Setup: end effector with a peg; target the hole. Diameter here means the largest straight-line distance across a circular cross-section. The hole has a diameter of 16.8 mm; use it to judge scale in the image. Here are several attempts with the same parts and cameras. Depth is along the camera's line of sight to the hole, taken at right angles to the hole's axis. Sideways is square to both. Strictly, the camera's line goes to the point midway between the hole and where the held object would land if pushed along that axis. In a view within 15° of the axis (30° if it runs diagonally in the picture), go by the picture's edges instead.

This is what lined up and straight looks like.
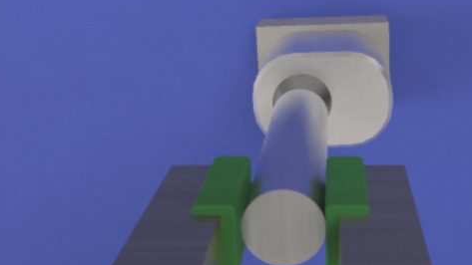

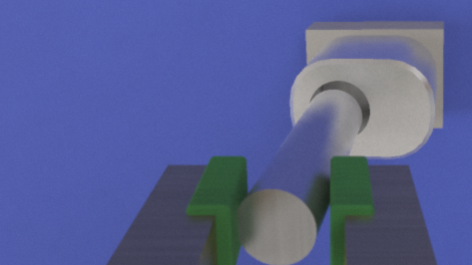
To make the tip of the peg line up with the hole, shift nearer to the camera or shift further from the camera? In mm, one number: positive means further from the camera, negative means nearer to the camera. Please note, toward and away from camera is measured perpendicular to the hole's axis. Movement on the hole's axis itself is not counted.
0
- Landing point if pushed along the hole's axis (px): (337, 110)
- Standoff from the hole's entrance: 5 mm

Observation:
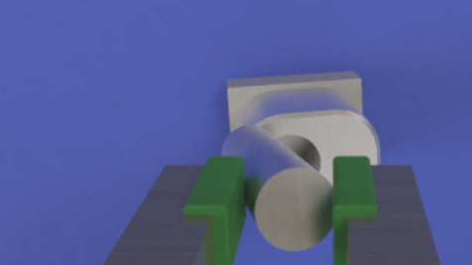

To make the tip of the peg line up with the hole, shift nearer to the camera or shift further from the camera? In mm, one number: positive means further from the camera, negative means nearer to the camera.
7
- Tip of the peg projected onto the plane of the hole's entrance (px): (248, 148)
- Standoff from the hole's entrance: 4 mm

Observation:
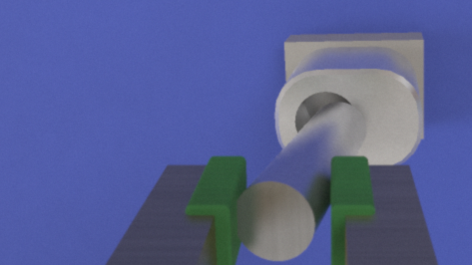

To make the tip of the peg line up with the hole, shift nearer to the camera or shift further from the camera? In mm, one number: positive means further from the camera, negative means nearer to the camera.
0
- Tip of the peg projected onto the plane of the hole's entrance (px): (339, 127)
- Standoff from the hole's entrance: 1 mm

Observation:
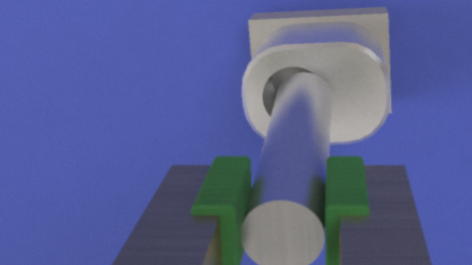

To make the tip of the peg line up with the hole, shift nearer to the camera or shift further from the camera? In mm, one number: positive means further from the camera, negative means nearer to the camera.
1
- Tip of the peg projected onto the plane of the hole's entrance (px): (304, 97)
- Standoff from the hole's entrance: 1 mm

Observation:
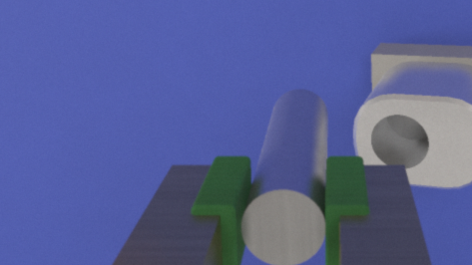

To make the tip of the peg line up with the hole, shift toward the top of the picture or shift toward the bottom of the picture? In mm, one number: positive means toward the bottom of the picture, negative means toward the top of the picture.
12
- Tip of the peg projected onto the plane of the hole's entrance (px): (320, 93)
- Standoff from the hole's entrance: 18 mm

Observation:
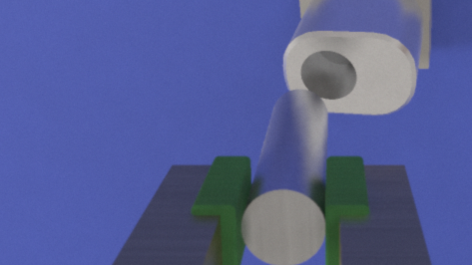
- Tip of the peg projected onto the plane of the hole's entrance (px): (317, 71)
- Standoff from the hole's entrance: 23 mm

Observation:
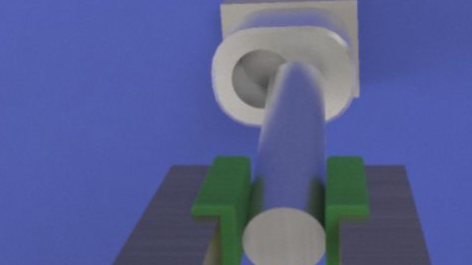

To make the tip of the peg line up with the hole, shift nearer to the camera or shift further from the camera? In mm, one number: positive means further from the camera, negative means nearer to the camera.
3
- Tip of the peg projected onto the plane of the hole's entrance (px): (298, 79)
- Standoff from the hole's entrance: 8 mm
